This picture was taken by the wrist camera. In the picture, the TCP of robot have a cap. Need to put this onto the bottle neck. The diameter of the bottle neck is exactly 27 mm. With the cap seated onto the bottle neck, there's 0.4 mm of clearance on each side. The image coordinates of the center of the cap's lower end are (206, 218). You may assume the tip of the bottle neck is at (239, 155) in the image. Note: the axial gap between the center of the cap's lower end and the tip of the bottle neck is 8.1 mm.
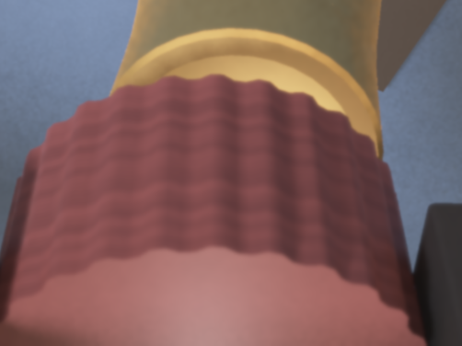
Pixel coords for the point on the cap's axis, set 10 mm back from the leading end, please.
(204, 316)
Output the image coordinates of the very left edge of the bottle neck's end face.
(104, 135)
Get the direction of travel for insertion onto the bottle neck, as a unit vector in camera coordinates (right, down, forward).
[0.08, -0.47, 0.88]
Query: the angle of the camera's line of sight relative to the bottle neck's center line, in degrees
37
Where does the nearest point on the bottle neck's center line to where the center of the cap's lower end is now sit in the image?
(232, 212)
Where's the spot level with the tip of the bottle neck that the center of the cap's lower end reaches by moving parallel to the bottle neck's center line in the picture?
(215, 161)
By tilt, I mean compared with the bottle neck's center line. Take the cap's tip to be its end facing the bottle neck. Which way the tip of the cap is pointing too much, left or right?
It points too much to the left.
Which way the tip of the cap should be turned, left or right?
It should be turned to the right.
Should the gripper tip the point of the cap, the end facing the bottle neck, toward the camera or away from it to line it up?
Away from it
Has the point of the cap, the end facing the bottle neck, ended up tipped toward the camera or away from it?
Toward the camera
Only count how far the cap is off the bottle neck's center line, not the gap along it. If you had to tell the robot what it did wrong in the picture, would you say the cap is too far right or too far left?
I'd say it's too far left.
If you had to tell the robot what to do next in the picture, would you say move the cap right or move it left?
I'd say move it right.
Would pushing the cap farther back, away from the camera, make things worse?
Yes
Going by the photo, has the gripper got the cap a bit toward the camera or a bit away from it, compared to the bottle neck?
A bit away from the camera, 1.1 mm.
